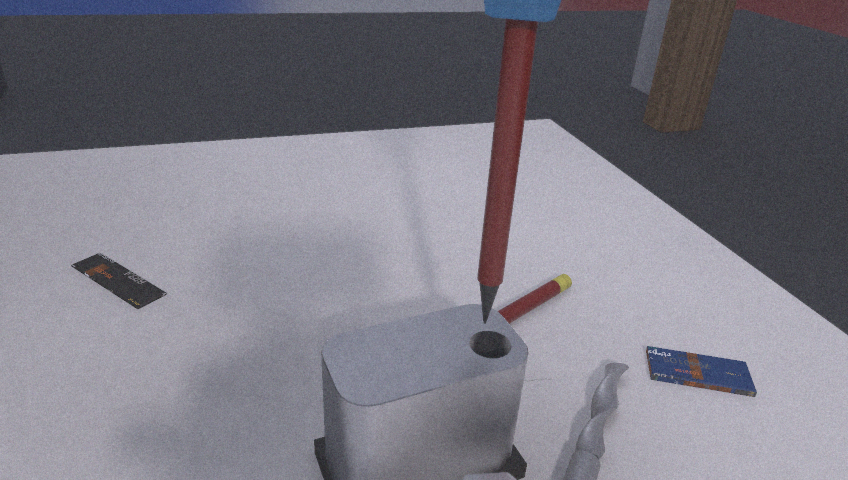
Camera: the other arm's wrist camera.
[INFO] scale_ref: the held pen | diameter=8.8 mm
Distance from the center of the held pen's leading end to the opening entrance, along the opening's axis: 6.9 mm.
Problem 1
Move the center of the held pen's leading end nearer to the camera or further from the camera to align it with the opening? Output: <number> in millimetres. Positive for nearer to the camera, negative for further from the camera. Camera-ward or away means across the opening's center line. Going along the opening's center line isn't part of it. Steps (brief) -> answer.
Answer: Leading end at (484, 323), opening at (490, 344)
Gap along the axis ≈ 6.9 mm
Pushed straight in, it lands at (482, 338)
Its miss has a component of 4.8 px further from the camera
Scale that way ≈ 1.79 px/mm
Offset = 4.8 / 1.79 = 2.7 mm
=> 2.7
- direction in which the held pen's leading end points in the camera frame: [-0.05, 0.87, 0.50]
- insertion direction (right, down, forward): [-0.05, 0.87, 0.50]
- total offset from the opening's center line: 3.9 mm
